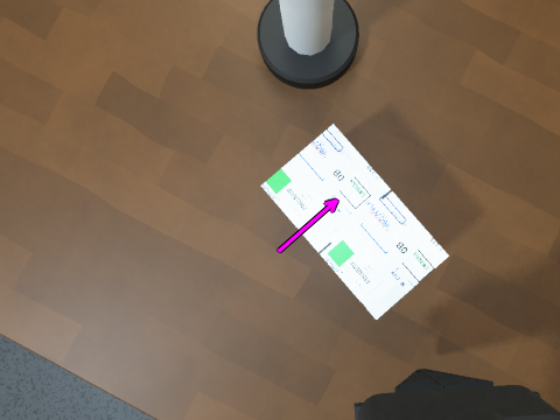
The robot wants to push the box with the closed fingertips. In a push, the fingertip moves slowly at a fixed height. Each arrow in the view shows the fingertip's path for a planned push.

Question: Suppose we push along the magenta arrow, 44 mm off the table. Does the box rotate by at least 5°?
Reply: Yes
